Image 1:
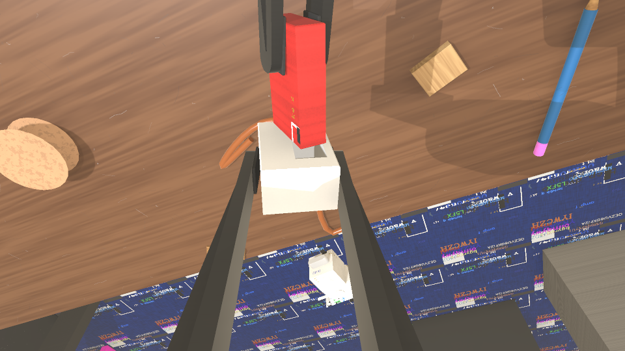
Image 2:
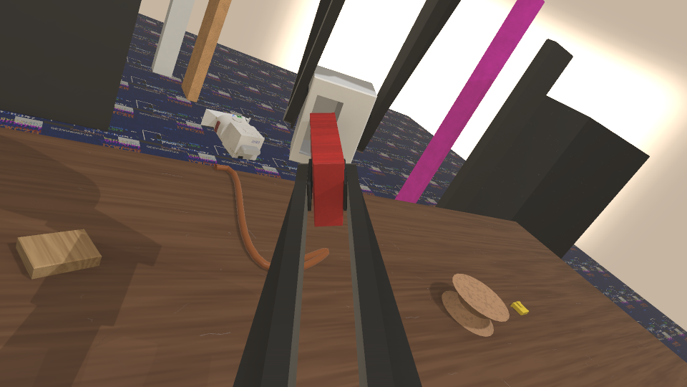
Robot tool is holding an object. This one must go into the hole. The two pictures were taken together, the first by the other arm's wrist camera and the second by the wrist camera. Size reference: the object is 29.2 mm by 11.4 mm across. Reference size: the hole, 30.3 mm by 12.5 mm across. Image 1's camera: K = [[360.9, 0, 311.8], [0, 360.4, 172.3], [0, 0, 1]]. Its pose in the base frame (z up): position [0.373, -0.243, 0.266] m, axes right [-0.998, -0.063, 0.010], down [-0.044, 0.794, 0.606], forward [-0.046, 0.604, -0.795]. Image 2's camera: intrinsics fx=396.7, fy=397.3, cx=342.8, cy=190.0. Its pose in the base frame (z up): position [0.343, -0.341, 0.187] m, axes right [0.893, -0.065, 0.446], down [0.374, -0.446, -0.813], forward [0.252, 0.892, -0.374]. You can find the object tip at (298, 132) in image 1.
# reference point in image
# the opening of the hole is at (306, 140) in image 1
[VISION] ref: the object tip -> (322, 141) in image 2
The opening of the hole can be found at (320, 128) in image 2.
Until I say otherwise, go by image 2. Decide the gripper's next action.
Swing the object's back end 2° left, pivoting on its tip. Turn it 18° clockwise, as seen from its back end. Move the object 0.7 mm left and 6.1 mm closer to the camera. Then slide it straight in.
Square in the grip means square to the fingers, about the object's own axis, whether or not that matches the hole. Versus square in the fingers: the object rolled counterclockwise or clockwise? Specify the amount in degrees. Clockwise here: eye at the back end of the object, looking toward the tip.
0°
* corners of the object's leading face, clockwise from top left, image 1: (273, 123), (296, 118), (326, 143), (300, 149)
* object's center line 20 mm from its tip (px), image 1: (296, 87)
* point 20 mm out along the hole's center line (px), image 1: (306, 94)
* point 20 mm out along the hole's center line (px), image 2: (321, 147)
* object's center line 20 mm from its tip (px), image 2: (324, 162)
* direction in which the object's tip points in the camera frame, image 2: [-0.10, -0.56, 0.83]
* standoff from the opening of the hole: 0.8 mm
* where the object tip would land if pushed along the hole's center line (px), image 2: (322, 140)
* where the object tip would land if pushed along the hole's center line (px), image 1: (298, 134)
